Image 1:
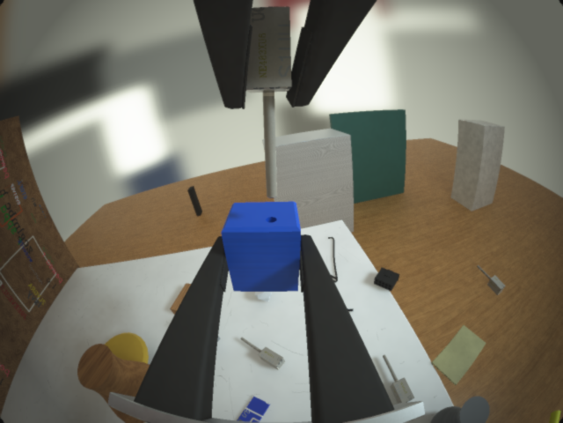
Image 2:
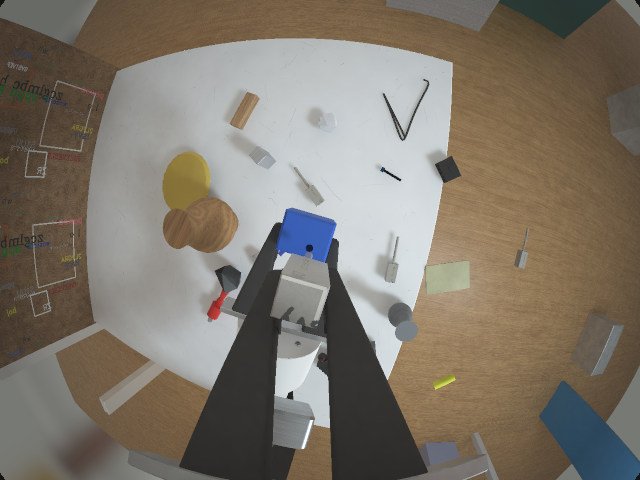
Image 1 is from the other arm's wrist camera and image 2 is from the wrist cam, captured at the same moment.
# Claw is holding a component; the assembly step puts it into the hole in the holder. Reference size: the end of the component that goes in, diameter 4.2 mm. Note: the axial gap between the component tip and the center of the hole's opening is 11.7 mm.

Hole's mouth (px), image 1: (271, 219)
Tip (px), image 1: (272, 196)
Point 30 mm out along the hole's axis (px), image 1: (268, 150)
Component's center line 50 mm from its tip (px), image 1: (267, 66)
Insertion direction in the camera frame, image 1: [0.01, 0.88, 0.47]
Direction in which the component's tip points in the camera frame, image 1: [0.02, 0.89, 0.46]
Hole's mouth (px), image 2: (309, 248)
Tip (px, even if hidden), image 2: (308, 255)
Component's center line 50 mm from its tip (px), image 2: (303, 281)
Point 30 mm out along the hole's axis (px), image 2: (306, 259)
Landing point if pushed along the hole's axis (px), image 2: (309, 251)
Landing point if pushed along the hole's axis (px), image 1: (272, 221)
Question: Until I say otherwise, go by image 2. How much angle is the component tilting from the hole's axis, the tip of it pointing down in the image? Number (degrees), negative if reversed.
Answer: 1
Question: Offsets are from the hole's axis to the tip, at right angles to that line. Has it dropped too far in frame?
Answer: Yes
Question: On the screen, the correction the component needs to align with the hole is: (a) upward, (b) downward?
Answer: (a) upward
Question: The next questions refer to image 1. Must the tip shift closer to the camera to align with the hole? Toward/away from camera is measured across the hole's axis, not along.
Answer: No
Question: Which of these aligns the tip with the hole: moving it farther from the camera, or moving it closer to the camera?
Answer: Farther
